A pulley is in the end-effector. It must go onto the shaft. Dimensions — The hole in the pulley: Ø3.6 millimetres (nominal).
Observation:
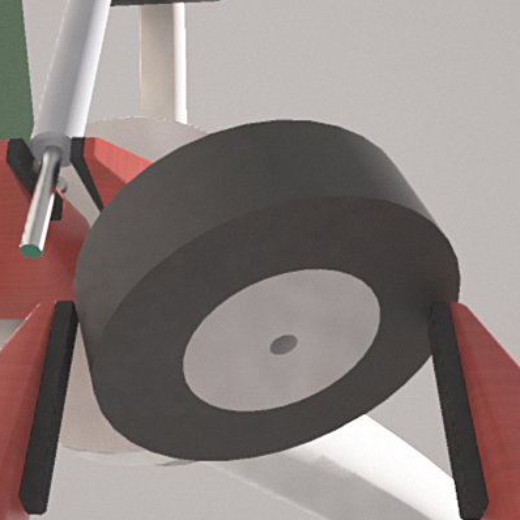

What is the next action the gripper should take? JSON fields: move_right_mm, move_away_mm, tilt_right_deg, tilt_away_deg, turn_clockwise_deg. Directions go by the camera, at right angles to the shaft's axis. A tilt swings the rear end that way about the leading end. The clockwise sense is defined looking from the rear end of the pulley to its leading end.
{"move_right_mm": -30.6, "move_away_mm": 12.9, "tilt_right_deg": -16, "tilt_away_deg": 9, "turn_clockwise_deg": 0}
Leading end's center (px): (246, 260)
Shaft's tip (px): (30, 251)
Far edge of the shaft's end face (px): (30, 258)
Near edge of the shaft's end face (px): (30, 244)
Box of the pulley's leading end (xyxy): [73, 116, 407, 374]
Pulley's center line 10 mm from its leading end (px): (270, 314)
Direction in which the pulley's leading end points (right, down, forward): [-0.27, -0.62, 0.74]
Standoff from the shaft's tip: 8 mm
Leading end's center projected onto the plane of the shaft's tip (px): (247, 218)
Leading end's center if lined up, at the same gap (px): (21, 291)
